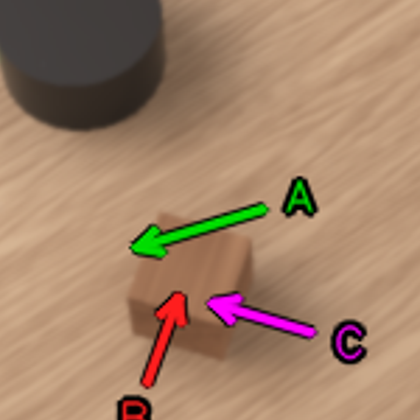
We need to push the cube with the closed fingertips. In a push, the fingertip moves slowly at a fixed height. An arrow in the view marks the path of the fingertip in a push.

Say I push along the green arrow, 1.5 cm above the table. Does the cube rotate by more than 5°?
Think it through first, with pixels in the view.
The push goes from (262, 209) to (136, 247).
In the view, it goes mostly left.
The center of mass is at (191, 286).
The push's line passes above the center of mass.
Pushing left, above the center of mass, turns it counterclockwise.
Answer: Yes
